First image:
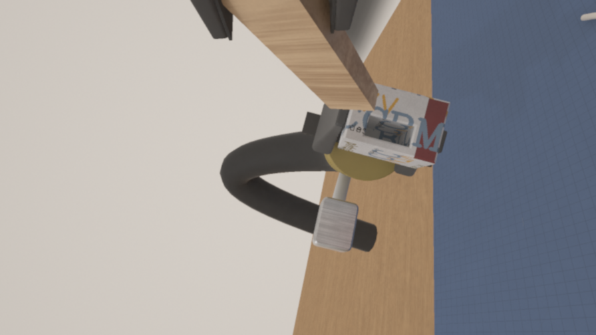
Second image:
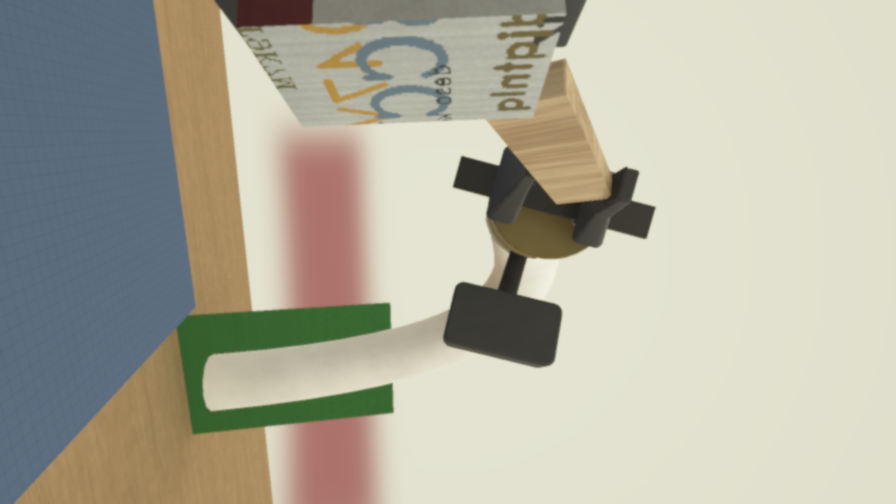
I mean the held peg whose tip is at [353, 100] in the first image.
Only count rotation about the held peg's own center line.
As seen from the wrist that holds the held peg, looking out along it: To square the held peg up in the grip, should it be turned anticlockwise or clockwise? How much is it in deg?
anticlockwise, 16°
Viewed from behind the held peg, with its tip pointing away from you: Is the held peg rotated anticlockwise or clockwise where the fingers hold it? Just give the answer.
clockwise
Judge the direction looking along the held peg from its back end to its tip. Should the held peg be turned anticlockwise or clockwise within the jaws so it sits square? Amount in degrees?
anticlockwise, 16°
